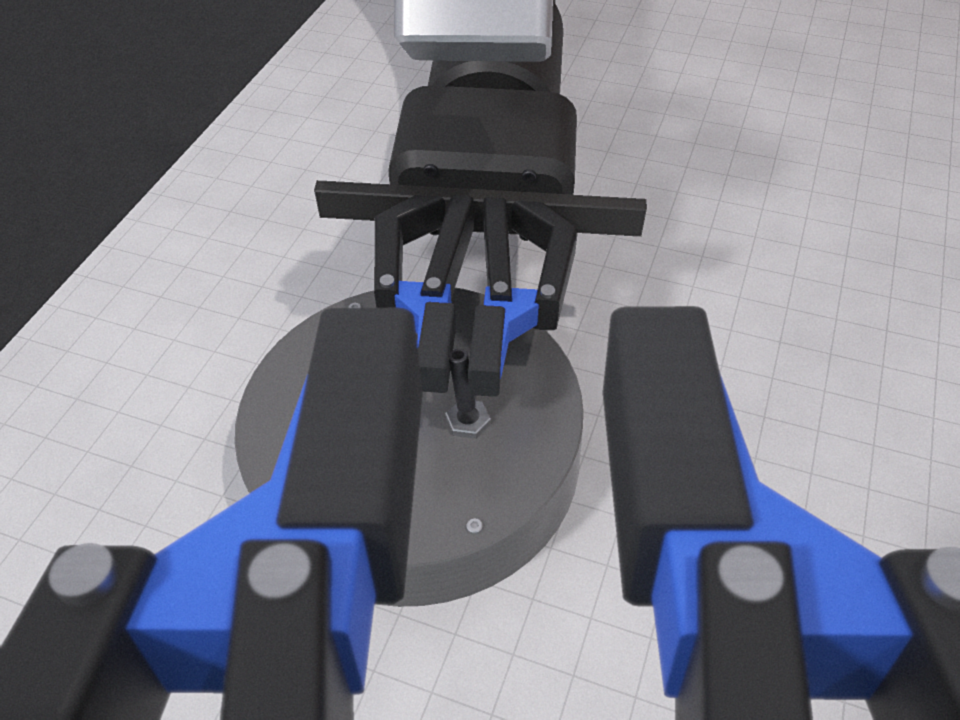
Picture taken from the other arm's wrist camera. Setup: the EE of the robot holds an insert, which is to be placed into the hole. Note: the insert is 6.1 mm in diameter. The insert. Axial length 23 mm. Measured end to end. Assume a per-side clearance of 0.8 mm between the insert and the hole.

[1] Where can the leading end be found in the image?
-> (466, 405)
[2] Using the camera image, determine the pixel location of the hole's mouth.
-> (468, 415)
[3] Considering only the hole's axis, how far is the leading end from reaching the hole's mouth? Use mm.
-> 8 mm
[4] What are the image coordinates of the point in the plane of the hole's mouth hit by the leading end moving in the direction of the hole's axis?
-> (467, 420)
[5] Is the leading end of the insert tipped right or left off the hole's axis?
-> Right
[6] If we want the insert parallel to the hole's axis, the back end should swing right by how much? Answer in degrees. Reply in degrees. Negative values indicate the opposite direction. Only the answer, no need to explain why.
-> +3
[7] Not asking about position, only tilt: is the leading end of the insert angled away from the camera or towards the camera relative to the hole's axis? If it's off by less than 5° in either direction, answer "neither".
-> Towards
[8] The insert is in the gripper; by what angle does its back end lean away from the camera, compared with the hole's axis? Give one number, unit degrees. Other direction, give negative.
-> +6
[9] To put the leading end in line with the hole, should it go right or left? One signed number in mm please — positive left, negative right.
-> 0
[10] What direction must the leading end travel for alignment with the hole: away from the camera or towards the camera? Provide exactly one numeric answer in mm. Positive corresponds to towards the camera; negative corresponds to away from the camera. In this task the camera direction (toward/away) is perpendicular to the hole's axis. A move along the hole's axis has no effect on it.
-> -2
